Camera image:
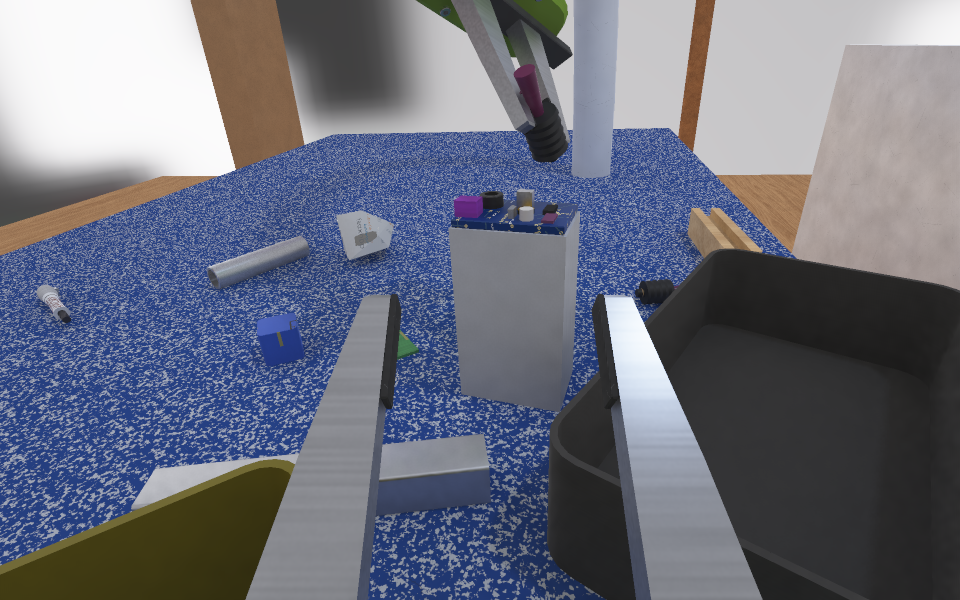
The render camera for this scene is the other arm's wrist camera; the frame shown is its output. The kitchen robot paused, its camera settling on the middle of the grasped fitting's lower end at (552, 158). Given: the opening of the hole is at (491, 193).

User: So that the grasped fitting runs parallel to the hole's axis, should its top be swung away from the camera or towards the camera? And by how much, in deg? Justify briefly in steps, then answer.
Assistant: If it were straight, the grasped fitting would be seen about 79° from end-on
It's seen about 54° from end-on
Its top leans 79 - 54 = 25° towards the camera, so its bottom points away from the camera
Answer: Away, 25°

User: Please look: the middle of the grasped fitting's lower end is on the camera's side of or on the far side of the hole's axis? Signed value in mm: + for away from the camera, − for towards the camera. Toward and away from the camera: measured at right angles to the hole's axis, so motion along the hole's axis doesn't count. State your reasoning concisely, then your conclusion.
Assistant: Bottom at (552, 158), hole at (491, 193)
Gap along the axis ≈ 15.8 mm
Pushed straight in, it lands at (551, 192)
Its miss has a component of 0.6 px towards the camera
Scale that way ≈ 0.56 px/mm
Offset = 0.6 / 0.56 = 1.1 mm
Answer: -1.1

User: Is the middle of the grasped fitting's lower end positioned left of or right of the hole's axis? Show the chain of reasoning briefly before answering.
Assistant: Bottom at (552, 158), hole at (491, 193)
Gap along the axis ≈ 15.8 mm
Pushed straight in, it lands at (551, 192)
Its miss has a component of 60.2 px right
Scale that way ≈ 2.14 px/mm
Offset = 60.2 / 2.14 = 28.1 mm
Answer: Right

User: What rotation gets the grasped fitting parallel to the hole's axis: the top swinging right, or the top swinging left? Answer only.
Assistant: Right

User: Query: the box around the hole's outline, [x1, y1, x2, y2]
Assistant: [484, 191, 498, 195]

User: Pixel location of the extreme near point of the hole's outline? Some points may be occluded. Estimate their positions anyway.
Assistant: (491, 195)

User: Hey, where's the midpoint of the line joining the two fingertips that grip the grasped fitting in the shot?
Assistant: (545, 137)

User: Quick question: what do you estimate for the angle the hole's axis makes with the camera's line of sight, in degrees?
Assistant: 75°

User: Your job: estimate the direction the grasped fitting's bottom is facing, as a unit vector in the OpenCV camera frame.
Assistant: [0.36, 0.58, 0.73]

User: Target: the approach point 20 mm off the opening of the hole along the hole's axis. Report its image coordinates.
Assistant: (489, 150)

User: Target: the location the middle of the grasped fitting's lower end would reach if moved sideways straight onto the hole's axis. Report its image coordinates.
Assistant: (490, 159)

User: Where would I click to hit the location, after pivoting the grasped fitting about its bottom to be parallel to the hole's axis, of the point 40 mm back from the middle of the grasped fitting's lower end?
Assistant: (554, 59)
